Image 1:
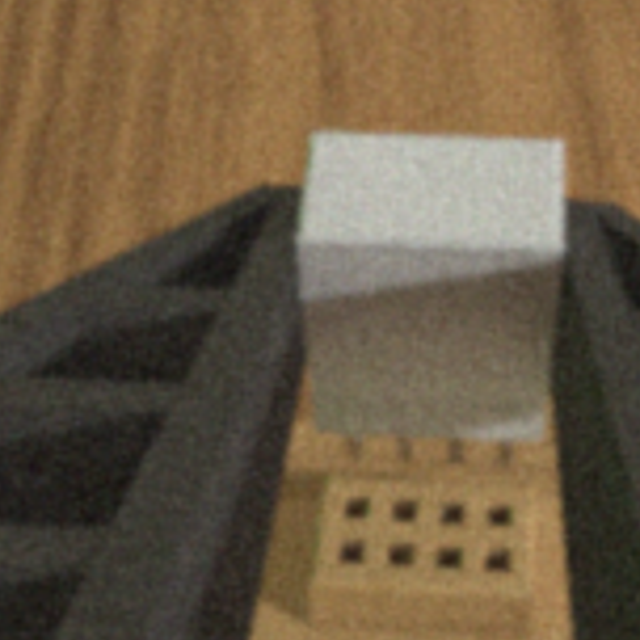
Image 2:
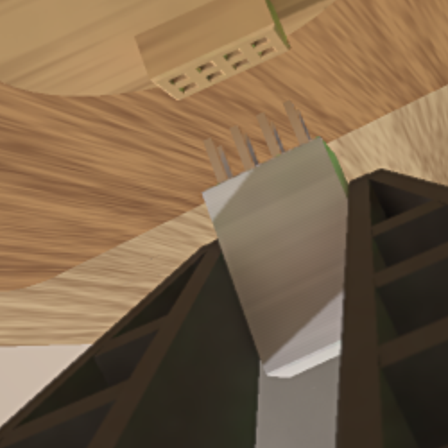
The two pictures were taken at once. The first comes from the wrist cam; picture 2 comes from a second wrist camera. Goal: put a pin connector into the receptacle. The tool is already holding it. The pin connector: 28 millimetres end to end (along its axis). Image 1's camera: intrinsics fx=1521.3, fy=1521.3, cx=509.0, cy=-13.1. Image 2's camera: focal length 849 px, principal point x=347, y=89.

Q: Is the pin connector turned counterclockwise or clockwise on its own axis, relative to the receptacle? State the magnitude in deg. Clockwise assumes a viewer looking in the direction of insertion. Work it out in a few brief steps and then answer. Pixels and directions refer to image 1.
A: Across its tip, its midline runs from x=349, y=430 to x=512, y=435
Matched to the receptacle, that would run from x=349, y=428 to x=512, y=436
So it's rolled about 1° counterclockwise
=> counterclockwise, 1°
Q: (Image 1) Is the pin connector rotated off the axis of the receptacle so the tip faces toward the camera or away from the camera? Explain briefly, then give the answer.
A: If it were straight, the pin connector would be seen about 34° from end-on
It's seen about 29° from end-on
Its tail end leans 34 - 29 = 5° toward the camera, so its tip points away from the camera
=> away
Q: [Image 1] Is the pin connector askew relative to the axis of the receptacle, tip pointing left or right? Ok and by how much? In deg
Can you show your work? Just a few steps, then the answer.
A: Tip at x=431, y=432
20 mm back along its center line: x=432, y=268
If it were straight, that would be at x=439, y=247
The difference has a component of 5.7 px left
At about 16.12 px/mm, that's 5.7 / 16.12 = 0.4 mm
Its tail end leans asin(0.4 / 20) = 1° that way, so its tip points right
=> right, 1°
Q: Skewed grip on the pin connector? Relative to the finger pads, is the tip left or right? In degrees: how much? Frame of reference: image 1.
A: right, 2°
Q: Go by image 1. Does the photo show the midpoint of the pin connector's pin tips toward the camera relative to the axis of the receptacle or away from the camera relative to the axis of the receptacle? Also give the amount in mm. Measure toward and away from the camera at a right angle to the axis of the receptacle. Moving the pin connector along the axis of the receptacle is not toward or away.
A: away, 3.5 mm
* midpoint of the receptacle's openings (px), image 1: x=425, y=532
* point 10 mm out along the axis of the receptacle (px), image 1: x=428, y=453
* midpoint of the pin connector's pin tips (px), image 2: x=252, y=125
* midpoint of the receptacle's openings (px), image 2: x=224, y=65
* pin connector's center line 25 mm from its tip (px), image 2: x=329, y=321
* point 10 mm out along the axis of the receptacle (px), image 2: x=252, y=140
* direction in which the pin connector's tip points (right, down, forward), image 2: [-0.38, -0.84, 0.39]
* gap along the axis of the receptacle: 7.2 mm
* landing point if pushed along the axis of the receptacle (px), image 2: x=232, y=74
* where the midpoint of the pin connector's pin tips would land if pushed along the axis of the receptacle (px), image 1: x=428, y=488
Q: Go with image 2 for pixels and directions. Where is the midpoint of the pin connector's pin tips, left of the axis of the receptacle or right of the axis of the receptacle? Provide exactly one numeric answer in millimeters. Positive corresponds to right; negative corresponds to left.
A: 0.6
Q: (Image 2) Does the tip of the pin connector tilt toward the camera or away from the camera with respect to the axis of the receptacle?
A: away
